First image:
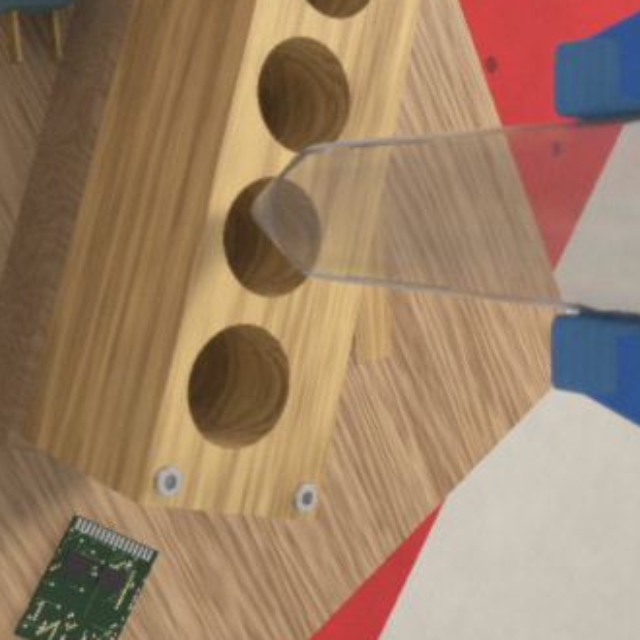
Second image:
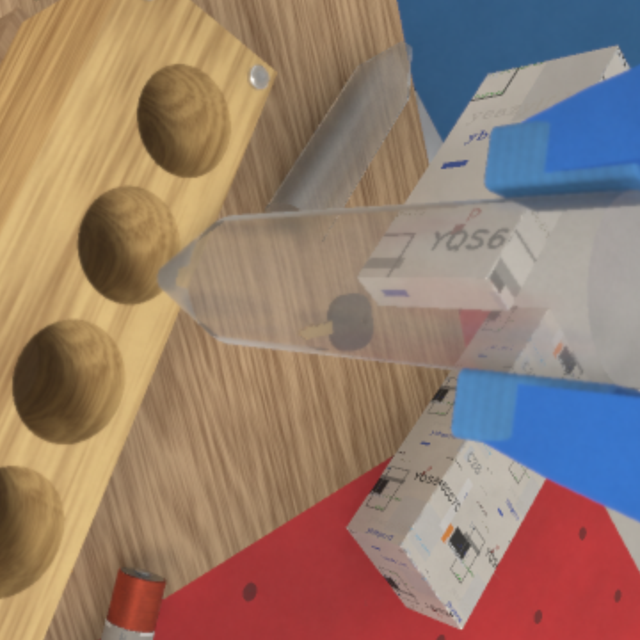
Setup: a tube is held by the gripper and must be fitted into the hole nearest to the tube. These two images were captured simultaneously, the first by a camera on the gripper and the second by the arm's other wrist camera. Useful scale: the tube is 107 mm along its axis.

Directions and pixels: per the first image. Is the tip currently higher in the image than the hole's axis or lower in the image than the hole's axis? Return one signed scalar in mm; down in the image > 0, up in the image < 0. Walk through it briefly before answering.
Tip at (264, 210), hole at (273, 236)
Gap along the axis ≈ 6.9 mm
Pushed straight in, it lands at (246, 209)
Its miss has a component of 26.2 px up in the image
Scale that way ≈ 4.34 px/mm
Offset = 26.2 / 4.34 = 6.0 mm
Answer: -6.0

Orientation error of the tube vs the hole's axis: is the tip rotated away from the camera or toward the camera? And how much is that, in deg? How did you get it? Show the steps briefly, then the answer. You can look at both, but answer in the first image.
Tip at (264, 210)
50 mm back along its center line: (415, 212)
If it were straight, that would be at (428, 212)
The difference has a component of 12.5 px toward the camera
At about 4.03 px/mm, that's 12.5 / 4.03 = 3.1 mm
Its tail end leans asin(3.1 / 50) = 4° that way, so its tip points away from the camera
Answer: 4° away

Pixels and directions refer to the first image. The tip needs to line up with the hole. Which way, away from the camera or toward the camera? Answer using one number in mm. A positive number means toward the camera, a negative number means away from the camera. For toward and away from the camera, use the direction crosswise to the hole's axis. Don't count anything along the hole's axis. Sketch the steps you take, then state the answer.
The first image: tip at (264, 210), hole at (273, 236)
The second image: tip at (169, 277), hole at (131, 245)
Let g be the gap along the axis, d the offset away from the first image's camera, and s the offset downward in the first image
s ≈ -6.0 mm
In the first image it looks -2.4 mm out along the axis: 0.59 g + 0.81 d + 0.02 s = -2.4
In the second image it looks 8.5 mm out along the axis: 0.51 g - 0.82 d + 0.26 s = 8.5
Solving: g = 7.0 mm, d = -7.9 mm
Answer: -7.9
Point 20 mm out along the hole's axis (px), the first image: (328, 239)
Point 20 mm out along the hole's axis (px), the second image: (177, 242)
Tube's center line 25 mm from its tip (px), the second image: (239, 279)
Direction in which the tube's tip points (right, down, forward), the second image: [-0.63, 0.00, 0.78]
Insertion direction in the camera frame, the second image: [-0.58, 0.01, 0.81]
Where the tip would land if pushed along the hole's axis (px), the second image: (153, 277)
